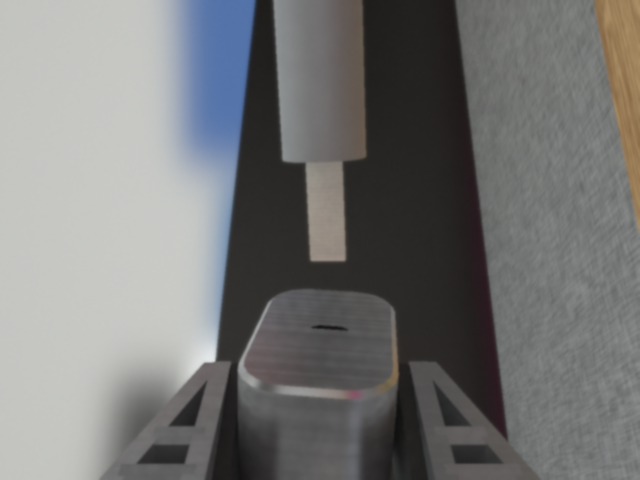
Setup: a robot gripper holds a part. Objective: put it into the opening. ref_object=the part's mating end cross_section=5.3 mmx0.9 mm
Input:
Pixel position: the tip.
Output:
(328,260)
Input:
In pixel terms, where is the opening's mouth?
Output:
(329,327)
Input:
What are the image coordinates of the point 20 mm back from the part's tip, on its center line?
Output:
(322,125)
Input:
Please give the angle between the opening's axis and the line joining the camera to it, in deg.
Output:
66
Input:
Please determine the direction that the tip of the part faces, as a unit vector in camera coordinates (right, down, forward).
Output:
[0.04, 0.97, 0.24]
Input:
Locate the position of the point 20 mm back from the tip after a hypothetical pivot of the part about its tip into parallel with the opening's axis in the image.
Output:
(333,125)
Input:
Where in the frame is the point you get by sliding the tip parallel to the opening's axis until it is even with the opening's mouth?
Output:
(325,331)
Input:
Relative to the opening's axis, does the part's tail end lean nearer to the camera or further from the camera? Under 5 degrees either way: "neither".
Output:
neither
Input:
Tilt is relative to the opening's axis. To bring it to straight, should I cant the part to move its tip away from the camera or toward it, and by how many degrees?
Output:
Tip away from the camera, 2°
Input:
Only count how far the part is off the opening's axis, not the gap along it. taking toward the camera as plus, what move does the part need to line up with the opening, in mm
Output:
-2 mm
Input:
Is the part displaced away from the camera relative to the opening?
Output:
No
